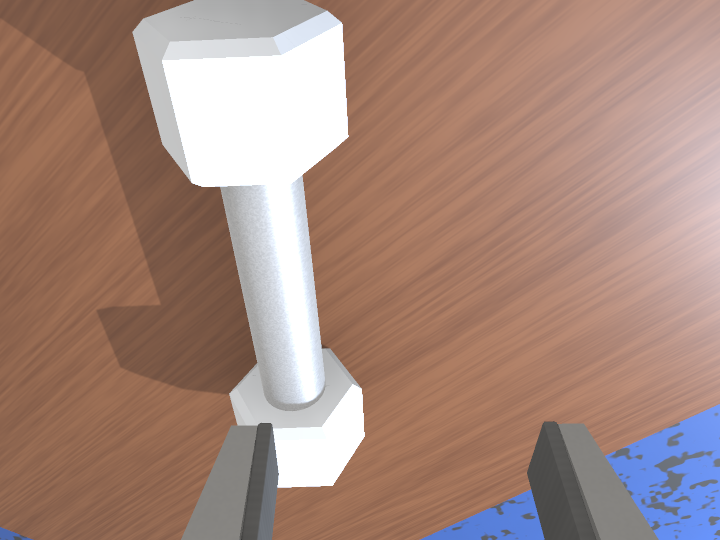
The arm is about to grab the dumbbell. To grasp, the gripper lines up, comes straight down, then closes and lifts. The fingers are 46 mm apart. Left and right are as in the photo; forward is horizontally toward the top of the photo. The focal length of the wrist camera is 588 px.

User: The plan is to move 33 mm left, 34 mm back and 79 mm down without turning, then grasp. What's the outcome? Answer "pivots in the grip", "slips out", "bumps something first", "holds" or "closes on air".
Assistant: slips out
